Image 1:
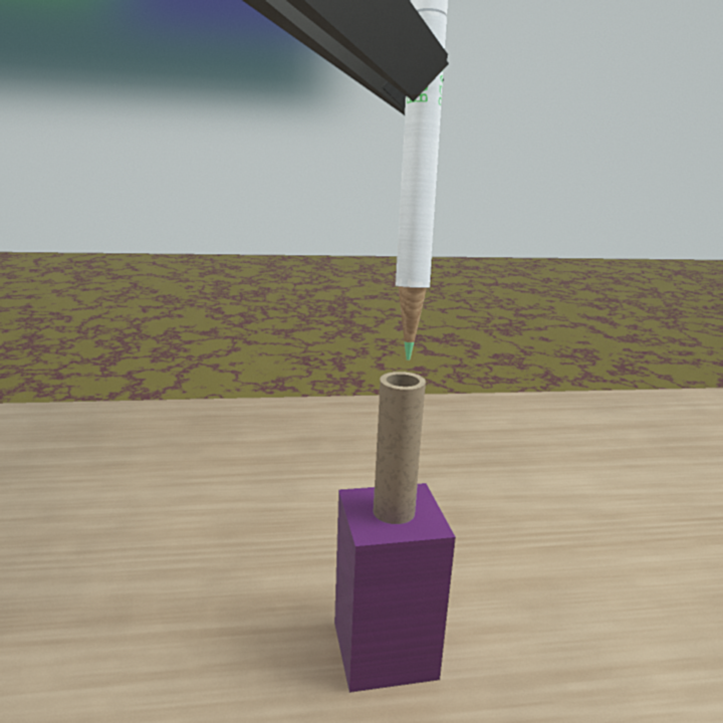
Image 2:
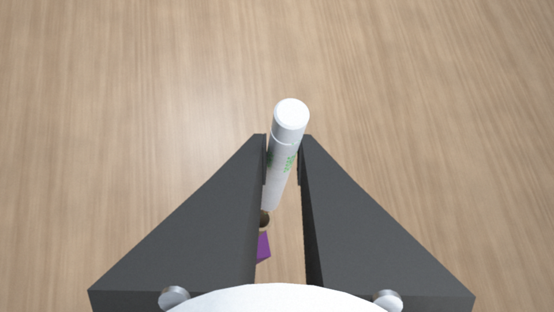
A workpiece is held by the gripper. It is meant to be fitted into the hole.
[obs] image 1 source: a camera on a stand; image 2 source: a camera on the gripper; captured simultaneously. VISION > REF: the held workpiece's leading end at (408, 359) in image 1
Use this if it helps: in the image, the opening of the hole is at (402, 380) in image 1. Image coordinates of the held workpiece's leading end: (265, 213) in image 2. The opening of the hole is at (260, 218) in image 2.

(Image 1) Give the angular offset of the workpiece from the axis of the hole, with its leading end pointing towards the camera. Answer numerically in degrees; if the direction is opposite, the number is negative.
+10
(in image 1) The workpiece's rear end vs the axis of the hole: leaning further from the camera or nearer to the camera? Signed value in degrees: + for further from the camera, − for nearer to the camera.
+10
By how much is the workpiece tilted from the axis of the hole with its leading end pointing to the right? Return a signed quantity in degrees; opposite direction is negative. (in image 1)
+1
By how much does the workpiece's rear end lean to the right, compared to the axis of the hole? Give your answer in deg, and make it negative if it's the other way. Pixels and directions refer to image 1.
-1
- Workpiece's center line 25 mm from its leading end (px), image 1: (411, 295)
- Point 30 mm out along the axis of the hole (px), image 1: (407, 306)
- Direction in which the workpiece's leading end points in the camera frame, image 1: [-0.05, 0.98, 0.18]
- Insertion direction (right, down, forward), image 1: [-0.04, 0.93, 0.35]
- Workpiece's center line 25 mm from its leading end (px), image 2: (268, 202)
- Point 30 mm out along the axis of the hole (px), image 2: (271, 207)
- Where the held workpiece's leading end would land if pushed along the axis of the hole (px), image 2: (262, 216)
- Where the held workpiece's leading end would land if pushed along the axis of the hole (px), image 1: (406, 381)
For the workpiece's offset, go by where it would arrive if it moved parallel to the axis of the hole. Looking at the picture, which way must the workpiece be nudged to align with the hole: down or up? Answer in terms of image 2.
Down
